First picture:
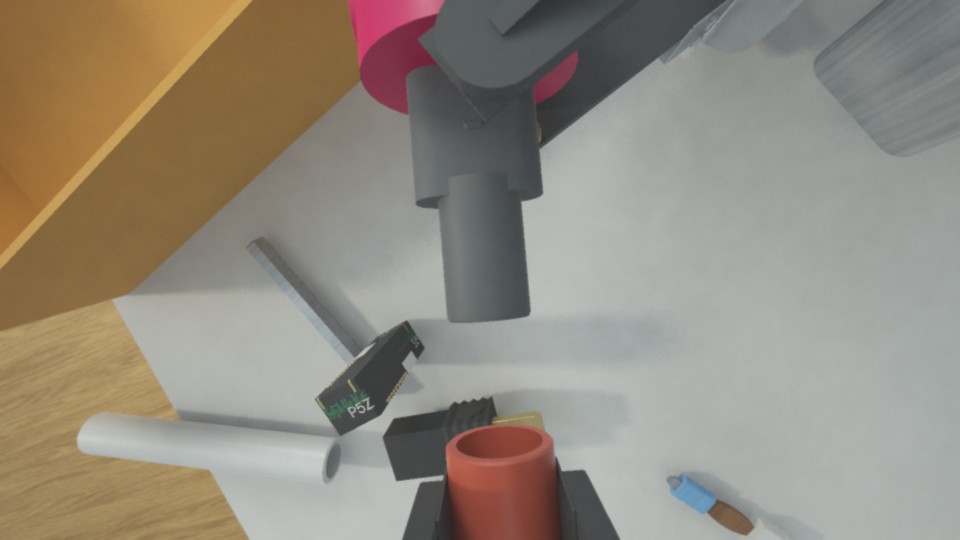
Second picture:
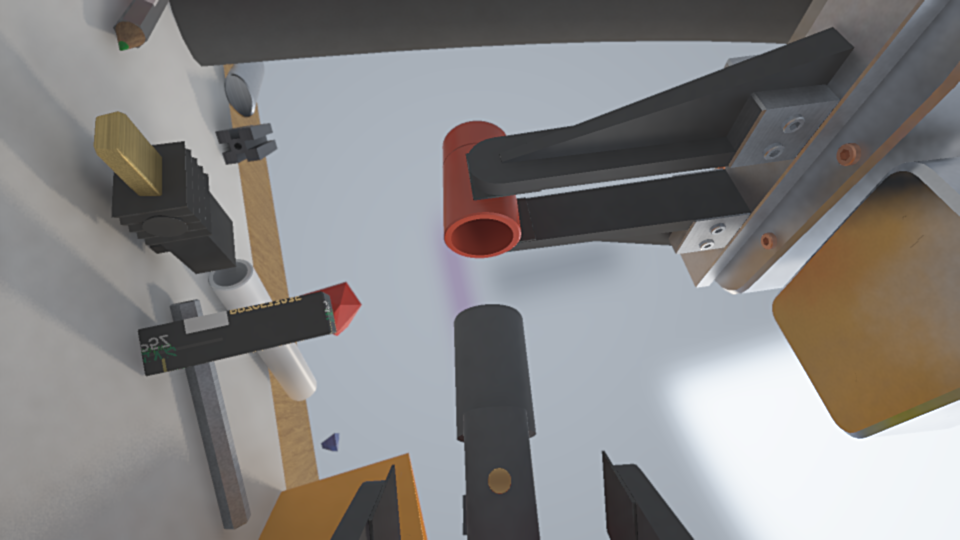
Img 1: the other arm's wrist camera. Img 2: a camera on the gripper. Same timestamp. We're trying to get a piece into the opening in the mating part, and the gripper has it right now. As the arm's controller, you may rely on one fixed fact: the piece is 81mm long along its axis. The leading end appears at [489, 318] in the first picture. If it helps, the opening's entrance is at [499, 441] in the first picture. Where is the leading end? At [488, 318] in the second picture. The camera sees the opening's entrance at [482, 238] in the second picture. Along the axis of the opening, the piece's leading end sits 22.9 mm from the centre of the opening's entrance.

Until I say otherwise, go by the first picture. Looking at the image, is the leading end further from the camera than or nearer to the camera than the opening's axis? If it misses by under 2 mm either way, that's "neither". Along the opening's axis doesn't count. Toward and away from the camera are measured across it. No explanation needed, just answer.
neither
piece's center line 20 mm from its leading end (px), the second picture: [494, 407]
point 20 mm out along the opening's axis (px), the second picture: [487, 307]
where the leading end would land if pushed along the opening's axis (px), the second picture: [482, 238]
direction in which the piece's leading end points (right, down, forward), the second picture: [-0.06, -0.85, 0.52]
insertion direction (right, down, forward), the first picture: [0.08, 1.00, -0.04]
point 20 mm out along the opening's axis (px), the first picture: [490, 333]
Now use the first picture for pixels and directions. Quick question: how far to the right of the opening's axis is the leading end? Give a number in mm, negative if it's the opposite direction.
0.0
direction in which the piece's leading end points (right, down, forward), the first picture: [0.08, 1.00, -0.04]
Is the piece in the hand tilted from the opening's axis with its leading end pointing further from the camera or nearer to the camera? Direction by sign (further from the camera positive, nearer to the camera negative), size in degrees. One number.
0
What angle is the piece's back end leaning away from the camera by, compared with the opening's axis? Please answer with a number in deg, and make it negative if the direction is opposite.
0
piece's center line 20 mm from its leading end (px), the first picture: [480, 213]
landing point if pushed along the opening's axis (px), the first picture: [499, 441]
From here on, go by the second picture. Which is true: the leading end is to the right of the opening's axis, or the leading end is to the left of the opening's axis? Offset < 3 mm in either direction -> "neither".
neither
